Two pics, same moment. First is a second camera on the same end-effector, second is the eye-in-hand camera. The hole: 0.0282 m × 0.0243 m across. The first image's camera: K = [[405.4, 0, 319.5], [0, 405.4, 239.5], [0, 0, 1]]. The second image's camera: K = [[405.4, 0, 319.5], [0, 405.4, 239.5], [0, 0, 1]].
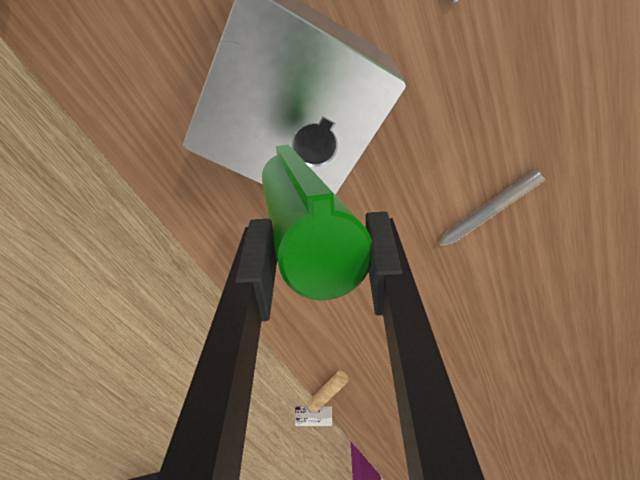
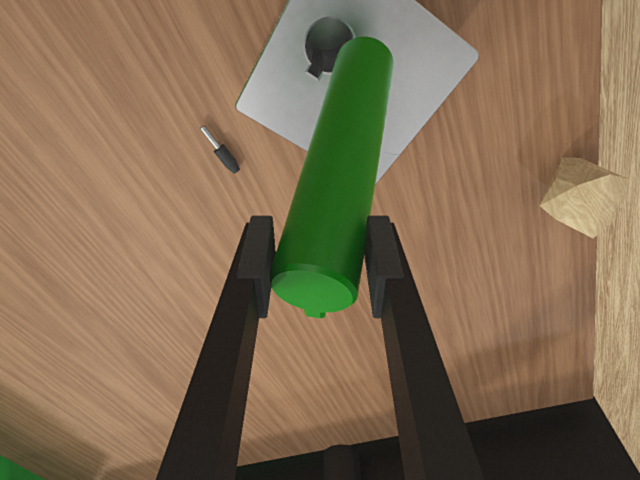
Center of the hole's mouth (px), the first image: (314, 145)
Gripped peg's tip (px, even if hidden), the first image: (286, 177)
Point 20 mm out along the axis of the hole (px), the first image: (314, 161)
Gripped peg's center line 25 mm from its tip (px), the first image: (291, 187)
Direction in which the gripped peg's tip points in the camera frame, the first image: [-0.17, -0.32, 0.93]
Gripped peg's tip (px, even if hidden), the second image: (364, 63)
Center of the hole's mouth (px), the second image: (329, 46)
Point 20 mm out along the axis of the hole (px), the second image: (330, 56)
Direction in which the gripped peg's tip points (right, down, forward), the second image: [0.19, -0.80, 0.57]
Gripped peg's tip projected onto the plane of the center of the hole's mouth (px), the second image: (358, 45)
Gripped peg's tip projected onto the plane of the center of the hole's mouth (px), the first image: (290, 148)

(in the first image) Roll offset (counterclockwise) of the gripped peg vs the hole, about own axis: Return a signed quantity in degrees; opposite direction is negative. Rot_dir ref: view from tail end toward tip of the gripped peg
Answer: 33

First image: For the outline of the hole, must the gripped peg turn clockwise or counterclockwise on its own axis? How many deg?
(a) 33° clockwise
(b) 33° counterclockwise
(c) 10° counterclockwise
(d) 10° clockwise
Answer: a

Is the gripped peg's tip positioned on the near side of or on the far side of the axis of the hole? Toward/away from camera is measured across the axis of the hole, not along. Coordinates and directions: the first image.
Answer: Far side

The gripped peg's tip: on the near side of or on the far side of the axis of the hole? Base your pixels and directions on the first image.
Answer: Far side

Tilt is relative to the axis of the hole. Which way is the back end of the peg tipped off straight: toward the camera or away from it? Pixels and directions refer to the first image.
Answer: The back end is tipped toward the camera.

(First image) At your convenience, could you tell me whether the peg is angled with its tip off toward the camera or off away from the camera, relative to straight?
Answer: Away

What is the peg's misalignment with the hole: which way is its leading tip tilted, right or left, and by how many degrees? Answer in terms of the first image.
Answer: Left, 8 degrees

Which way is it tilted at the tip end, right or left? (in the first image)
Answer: left

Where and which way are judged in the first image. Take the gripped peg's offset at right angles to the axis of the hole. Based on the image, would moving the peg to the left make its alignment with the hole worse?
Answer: Yes

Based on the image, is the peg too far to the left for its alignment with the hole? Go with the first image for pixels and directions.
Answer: Yes

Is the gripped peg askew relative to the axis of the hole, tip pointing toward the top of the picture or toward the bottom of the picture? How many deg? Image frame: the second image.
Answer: 17° up

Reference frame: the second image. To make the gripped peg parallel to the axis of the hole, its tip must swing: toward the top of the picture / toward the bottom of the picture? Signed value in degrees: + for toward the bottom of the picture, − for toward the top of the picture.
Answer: 17
